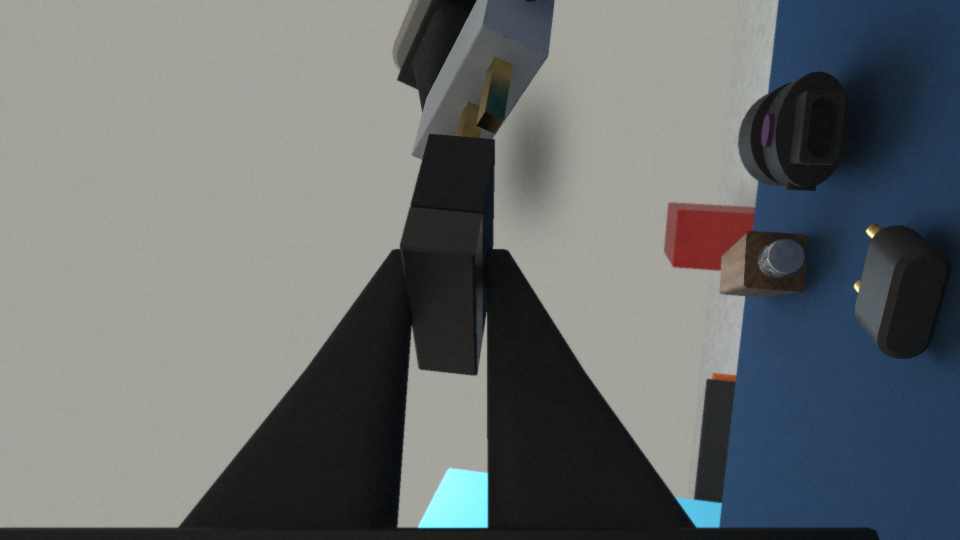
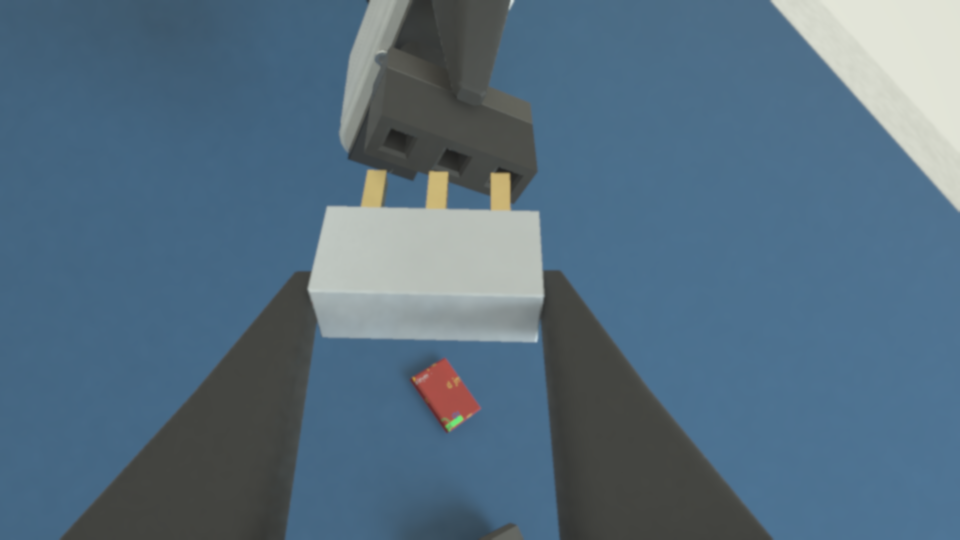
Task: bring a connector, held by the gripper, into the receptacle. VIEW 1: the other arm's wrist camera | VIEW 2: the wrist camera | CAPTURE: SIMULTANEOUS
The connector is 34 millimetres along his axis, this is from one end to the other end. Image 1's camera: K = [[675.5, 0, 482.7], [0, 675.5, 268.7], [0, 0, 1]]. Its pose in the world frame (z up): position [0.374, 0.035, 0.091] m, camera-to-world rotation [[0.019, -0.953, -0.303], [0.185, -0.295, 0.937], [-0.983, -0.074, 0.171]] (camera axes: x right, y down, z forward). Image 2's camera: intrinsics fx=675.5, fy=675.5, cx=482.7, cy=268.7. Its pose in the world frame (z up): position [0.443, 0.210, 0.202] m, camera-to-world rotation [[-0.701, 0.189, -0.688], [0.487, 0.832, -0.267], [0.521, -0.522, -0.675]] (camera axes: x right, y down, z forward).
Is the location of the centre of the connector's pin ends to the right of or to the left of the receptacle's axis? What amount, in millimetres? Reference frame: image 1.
2.0 mm left

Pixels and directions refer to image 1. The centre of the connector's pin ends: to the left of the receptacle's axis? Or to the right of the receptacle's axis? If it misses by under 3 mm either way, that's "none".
none

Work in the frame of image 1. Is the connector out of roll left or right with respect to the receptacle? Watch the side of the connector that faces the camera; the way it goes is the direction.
Right

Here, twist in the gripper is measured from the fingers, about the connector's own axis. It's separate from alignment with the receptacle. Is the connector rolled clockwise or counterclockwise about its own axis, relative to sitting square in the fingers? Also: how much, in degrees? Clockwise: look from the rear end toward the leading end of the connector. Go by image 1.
0 deg

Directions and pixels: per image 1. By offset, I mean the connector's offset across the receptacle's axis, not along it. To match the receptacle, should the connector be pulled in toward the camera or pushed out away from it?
Pushed out

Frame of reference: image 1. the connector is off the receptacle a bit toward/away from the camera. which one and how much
toward, 3.2 mm

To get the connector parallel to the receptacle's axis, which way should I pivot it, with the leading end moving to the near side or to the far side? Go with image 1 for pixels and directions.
Near side

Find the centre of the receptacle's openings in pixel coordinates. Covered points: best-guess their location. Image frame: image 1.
x=464, y=210

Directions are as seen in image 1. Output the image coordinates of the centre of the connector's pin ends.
x=462, y=165

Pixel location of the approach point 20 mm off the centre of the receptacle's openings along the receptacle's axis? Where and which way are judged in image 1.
x=478, y=136

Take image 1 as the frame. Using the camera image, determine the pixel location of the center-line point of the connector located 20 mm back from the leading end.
x=476, y=93

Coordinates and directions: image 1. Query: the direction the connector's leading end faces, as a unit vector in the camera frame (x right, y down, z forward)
[-0.13, 0.81, -0.57]

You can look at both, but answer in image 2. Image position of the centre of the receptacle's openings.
x=452, y=162

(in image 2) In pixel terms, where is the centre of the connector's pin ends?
x=439, y=178

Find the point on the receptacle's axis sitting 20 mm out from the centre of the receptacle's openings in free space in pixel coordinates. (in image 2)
x=451, y=234

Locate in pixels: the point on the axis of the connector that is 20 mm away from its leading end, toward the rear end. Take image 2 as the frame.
x=432, y=254

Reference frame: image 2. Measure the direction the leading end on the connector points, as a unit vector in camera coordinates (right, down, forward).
[0.01, -0.76, 0.65]

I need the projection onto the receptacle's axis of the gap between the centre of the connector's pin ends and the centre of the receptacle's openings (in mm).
7.8

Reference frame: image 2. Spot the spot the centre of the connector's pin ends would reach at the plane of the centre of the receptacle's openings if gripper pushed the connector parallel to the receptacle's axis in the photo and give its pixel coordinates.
x=439, y=152

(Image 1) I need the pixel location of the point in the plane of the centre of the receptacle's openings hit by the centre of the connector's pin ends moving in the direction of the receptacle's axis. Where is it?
x=456, y=196
